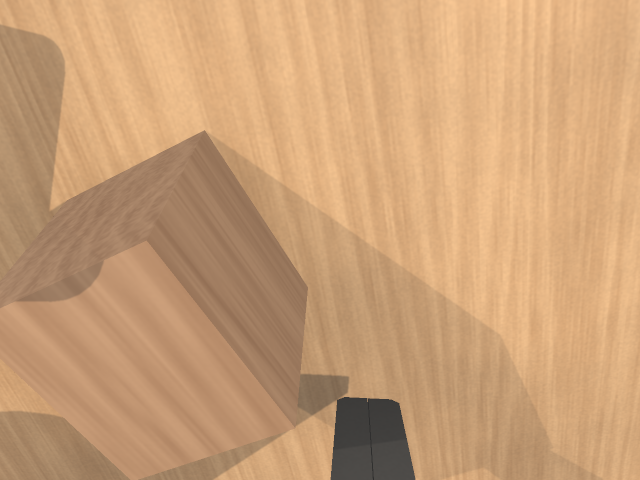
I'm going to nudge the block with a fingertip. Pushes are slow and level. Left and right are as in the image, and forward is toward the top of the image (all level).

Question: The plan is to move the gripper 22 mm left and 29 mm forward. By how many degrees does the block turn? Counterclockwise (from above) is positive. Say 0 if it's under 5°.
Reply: 20

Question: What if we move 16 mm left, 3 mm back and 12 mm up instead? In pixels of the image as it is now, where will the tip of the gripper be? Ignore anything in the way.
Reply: (285, 462)

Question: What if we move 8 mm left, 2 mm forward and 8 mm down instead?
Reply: (328, 369)

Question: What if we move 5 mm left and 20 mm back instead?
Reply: (341, 464)

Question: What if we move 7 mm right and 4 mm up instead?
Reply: (403, 421)
